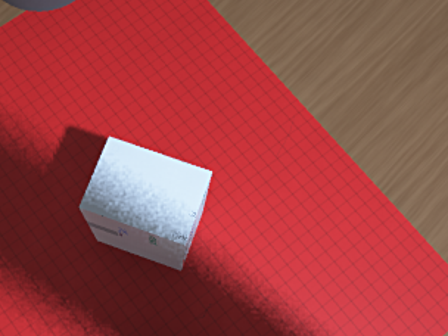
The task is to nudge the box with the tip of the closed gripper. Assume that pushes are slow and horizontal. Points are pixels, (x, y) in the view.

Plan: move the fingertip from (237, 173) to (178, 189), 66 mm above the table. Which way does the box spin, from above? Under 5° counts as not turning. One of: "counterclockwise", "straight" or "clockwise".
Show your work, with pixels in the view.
In the view, it goes mostly left.
The center of mass is at (148, 209). Projected to the push's height, it's at (147, 197).
The push's line passes through the center of mass.
Pushing left, through the center of mass, slides it with almost no turn.
Answer: straight
